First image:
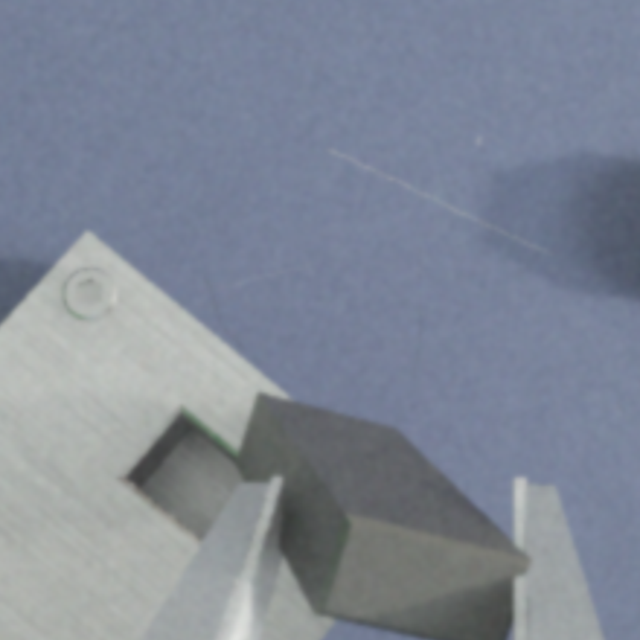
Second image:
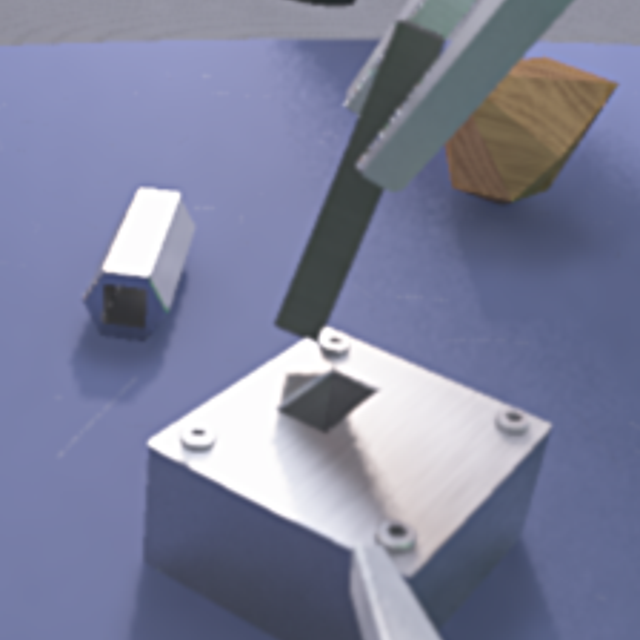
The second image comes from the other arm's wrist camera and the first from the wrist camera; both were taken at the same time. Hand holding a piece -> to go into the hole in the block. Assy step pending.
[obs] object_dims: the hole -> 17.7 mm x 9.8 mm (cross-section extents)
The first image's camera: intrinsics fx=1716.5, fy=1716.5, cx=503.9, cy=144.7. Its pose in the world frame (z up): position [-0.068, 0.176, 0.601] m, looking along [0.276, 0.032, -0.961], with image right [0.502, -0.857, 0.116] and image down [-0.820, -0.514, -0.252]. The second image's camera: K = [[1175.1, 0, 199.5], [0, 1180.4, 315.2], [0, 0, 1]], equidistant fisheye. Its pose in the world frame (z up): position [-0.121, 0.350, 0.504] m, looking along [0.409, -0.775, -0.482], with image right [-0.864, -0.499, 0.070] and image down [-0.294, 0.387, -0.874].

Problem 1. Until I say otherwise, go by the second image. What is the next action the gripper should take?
Swing the piece's tail end 15 degrees left and 12 degrees to the near side, pivoting on its lower end. Turn it 24 degrees clockwise, as seen from its tail end. Shift the piece 7 mm right and 11 mm to the near side. Then guide it straight in.
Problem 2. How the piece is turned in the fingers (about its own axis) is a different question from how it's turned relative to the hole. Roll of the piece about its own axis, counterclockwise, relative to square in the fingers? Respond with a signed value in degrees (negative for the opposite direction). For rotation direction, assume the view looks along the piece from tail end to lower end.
-17
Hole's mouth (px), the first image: x=211, y=492
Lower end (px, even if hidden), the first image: x=315, y=444
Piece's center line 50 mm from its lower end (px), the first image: x=411, y=569
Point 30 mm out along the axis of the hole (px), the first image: x=196, y=474
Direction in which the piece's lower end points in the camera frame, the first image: [-0.27, -0.04, 0.96]
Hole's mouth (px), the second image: x=329, y=398
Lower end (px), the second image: x=300, y=324
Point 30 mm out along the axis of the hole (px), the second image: x=352, y=238
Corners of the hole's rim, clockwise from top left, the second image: x=276, y=408, x=332, y=368, x=379, y=389, x=325, y=431
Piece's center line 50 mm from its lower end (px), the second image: x=410, y=57
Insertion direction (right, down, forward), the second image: [-0.07, 0.87, 0.48]
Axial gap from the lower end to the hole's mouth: 8 mm
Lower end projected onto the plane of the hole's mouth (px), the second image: x=295, y=361
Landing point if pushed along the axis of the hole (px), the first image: x=314, y=450
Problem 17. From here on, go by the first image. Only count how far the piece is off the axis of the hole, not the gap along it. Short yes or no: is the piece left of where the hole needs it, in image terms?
No
